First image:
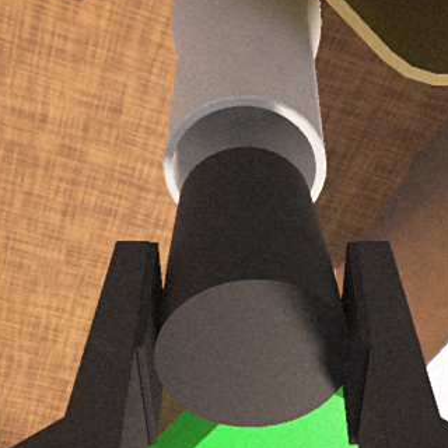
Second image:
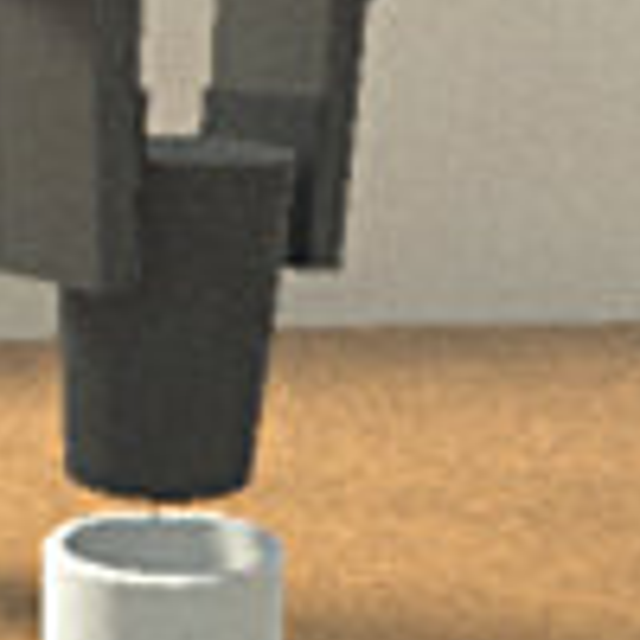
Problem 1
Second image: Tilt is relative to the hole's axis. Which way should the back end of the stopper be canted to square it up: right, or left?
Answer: It should be canted left.
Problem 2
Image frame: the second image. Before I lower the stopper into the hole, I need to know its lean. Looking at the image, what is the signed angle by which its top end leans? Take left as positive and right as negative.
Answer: -2°
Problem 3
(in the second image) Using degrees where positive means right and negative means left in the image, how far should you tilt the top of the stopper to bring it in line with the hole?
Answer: -2°
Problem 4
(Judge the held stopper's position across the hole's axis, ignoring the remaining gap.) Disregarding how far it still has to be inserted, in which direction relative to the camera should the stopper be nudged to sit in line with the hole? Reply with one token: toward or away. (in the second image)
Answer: toward
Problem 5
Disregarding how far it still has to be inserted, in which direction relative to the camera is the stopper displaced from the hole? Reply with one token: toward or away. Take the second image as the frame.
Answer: away
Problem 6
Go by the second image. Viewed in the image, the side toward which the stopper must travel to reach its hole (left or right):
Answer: Right
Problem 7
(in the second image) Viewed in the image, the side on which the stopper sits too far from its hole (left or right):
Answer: Left
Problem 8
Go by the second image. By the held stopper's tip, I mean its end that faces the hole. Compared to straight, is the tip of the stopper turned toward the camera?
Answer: No
